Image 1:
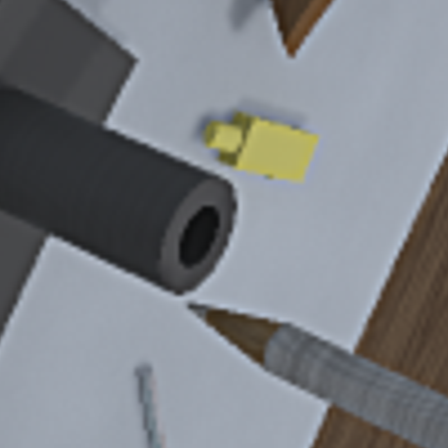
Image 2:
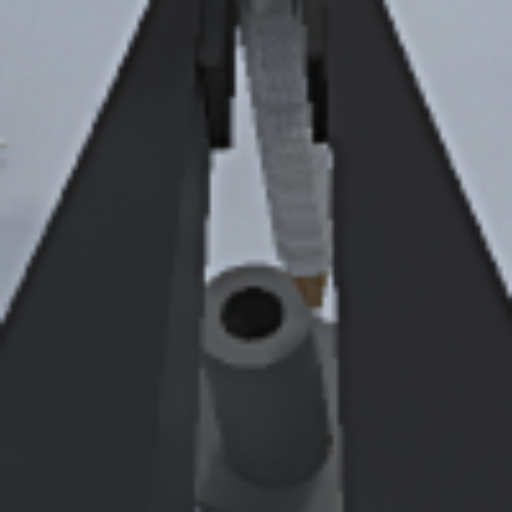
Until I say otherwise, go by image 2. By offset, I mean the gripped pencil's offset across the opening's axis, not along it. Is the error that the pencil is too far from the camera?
No

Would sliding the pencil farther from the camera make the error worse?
No

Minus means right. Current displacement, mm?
-7.9 mm

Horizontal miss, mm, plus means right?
7.9 mm
